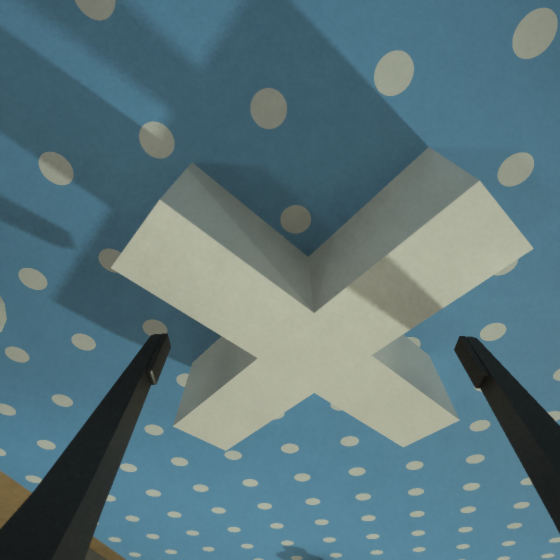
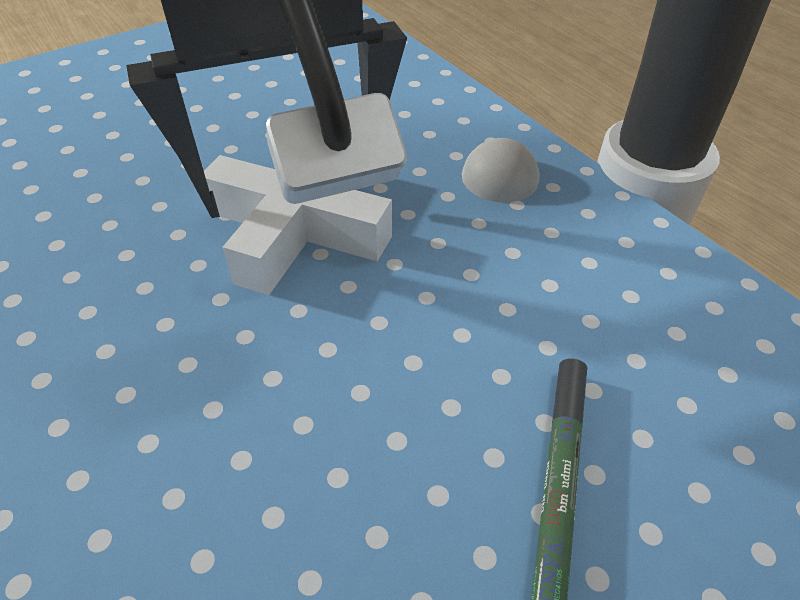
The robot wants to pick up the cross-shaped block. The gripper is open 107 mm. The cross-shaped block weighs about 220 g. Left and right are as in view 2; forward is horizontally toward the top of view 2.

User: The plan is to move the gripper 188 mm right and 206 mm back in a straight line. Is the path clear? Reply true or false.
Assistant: false
